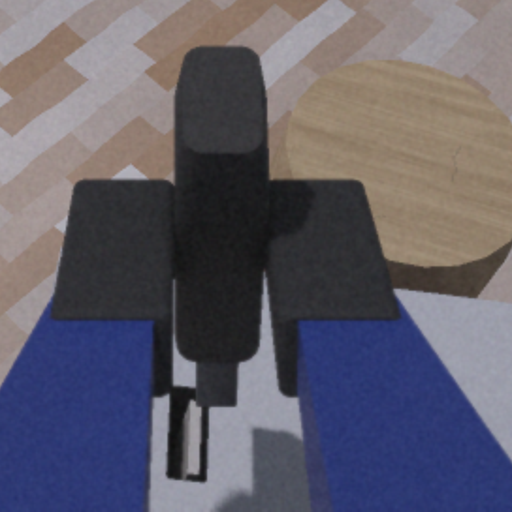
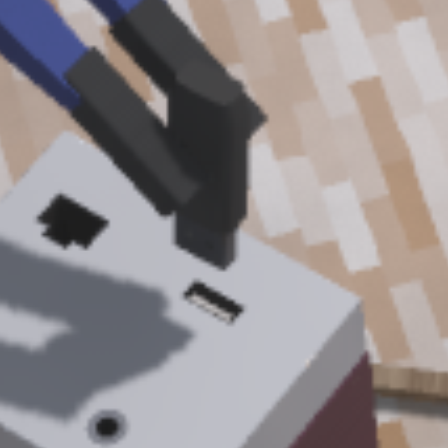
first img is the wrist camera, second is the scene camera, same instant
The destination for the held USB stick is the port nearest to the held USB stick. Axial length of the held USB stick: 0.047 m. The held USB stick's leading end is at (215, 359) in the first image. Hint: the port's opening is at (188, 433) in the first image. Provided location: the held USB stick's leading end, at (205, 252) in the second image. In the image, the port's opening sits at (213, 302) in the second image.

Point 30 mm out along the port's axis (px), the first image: (237, 302)
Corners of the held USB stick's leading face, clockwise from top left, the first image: (195, 313), (235, 313), (236, 408), (195, 408)
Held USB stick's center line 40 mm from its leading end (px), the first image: (221, 143)
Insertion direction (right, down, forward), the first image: [-0.17, 0.62, 0.76]
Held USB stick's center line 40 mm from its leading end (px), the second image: (209, 108)
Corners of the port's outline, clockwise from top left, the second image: (195, 279), (245, 308), (230, 325), (181, 296)
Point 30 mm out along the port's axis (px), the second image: (199, 216)
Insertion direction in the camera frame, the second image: [0.00, 0.55, 0.83]
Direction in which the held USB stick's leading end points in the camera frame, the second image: [-0.10, 0.66, 0.74]
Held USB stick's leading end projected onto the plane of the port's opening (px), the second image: (213, 301)
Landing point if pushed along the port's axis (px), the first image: (188, 433)

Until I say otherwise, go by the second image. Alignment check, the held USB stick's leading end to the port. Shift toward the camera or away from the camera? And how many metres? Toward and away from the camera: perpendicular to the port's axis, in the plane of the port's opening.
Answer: Toward, 0.0001 m

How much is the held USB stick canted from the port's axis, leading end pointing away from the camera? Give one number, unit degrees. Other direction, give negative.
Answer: -7

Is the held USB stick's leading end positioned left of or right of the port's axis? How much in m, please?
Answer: 0.0000 m
